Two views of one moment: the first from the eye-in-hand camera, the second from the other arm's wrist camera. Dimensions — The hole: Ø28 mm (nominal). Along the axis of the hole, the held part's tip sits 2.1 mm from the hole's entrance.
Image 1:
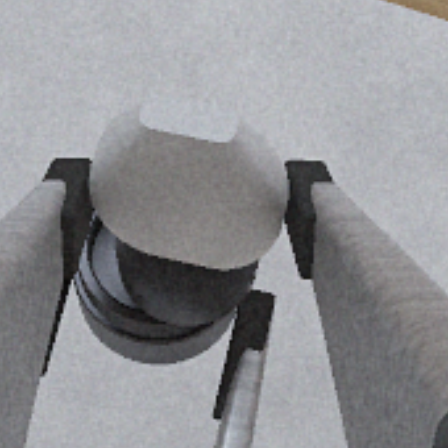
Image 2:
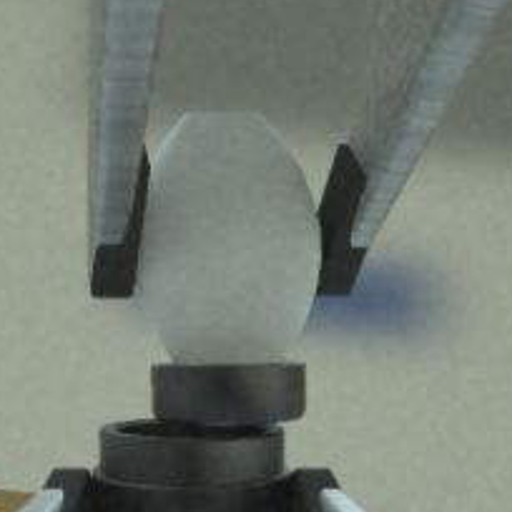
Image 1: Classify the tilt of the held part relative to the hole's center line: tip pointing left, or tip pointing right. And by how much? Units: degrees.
1° right
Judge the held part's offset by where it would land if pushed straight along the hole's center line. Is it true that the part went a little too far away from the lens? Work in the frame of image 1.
No
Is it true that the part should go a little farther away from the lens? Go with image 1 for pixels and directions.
Yes
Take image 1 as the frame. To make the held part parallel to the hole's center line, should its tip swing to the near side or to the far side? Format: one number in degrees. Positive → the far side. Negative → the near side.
0
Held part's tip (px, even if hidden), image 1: [187, 261]
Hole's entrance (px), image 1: [158, 246]
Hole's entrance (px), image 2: [191, 426]
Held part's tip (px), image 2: [229, 416]
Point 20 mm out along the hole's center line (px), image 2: [191, 316]
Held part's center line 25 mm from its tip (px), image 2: [226, 276]
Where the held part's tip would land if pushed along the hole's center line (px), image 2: [229, 428]
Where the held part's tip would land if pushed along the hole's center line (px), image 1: [187, 265]
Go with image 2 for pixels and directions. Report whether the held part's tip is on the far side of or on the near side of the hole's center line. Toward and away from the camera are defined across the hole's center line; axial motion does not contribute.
Near side
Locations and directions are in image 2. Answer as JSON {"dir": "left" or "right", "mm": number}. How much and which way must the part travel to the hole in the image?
{"dir": "left", "mm": 7}
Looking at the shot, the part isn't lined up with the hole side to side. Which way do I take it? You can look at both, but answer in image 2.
Left
